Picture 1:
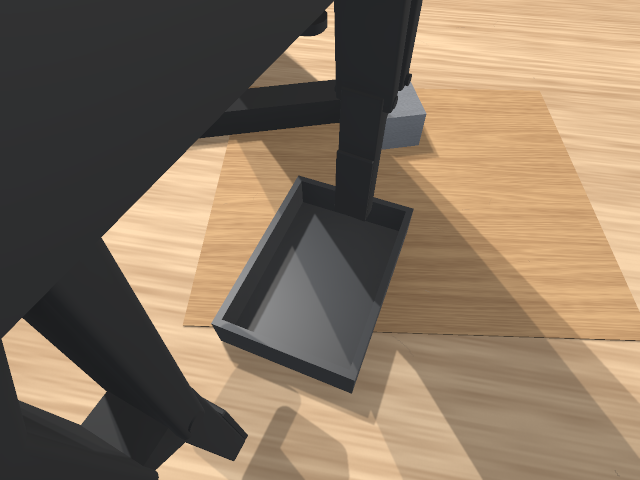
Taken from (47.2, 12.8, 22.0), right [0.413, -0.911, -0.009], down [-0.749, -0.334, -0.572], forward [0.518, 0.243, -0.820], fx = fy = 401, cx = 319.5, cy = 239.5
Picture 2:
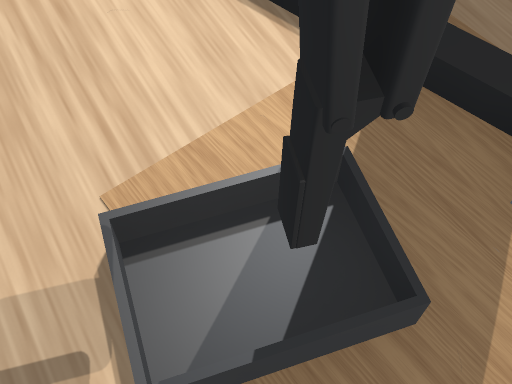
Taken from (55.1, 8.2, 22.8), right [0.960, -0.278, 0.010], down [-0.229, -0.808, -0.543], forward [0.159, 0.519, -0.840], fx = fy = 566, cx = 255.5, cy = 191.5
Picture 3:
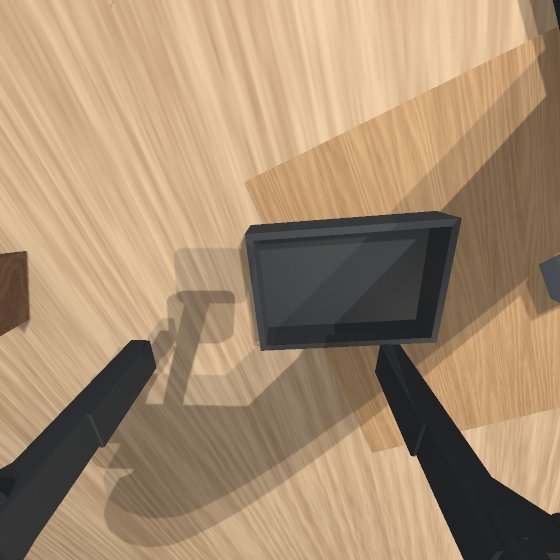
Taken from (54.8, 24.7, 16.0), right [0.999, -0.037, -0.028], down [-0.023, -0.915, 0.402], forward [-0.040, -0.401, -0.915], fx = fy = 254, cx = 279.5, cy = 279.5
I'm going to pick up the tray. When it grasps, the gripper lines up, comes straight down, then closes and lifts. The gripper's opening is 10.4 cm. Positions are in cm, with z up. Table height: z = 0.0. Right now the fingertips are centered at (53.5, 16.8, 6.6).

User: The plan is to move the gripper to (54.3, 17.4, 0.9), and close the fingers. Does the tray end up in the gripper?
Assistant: Yes

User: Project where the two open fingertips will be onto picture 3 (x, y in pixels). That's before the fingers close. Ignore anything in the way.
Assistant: (205, 289) and (362, 290)

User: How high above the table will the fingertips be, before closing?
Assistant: 0.9 cm

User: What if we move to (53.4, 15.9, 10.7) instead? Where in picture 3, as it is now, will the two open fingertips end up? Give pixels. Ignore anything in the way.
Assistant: (99, 455) and (411, 464)

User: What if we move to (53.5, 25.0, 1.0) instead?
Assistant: (168, 163) and (360, 163)
